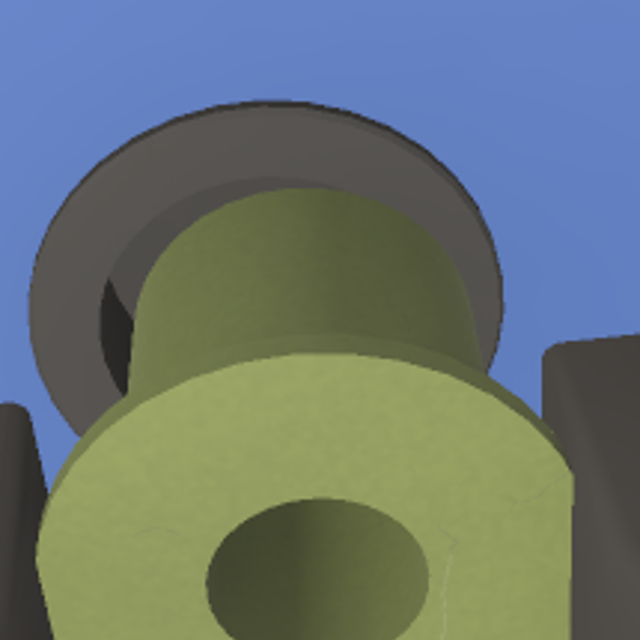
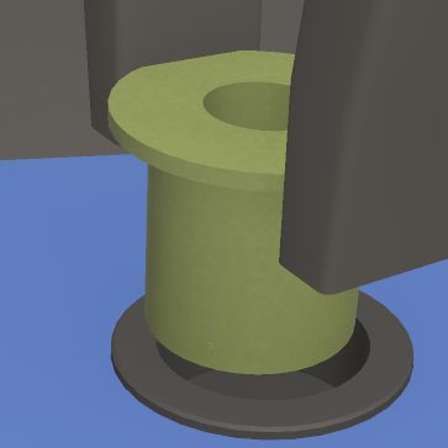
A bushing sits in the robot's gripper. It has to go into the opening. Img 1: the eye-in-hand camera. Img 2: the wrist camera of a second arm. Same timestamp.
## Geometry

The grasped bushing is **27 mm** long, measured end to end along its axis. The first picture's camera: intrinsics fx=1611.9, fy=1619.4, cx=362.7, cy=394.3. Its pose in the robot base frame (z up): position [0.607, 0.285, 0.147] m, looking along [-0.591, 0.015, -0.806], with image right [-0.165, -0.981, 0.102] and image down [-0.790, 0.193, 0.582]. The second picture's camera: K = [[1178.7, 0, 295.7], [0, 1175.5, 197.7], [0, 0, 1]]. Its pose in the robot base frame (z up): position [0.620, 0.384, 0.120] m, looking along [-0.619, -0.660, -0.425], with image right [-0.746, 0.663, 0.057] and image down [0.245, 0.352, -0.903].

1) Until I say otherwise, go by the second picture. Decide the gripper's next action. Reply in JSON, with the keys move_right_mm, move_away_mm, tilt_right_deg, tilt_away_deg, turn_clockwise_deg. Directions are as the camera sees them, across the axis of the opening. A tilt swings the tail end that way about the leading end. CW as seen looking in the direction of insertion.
{"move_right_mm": 1.7, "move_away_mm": -1.8, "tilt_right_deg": -1, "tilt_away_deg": 2, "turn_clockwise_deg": 0}
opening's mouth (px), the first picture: [270, 327]
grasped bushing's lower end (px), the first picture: [304, 338]
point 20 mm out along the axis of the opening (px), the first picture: [286, 493]
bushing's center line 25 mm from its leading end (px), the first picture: [316, 559]
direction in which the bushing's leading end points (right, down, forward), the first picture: [-0.06, -0.58, 0.81]
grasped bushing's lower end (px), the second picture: [250, 312]
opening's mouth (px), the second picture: [263, 338]
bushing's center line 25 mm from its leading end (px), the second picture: [263, 124]
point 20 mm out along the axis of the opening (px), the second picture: [271, 188]
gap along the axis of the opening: 2.5 mm
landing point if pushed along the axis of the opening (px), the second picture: [249, 329]
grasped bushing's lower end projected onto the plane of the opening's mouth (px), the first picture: [301, 320]
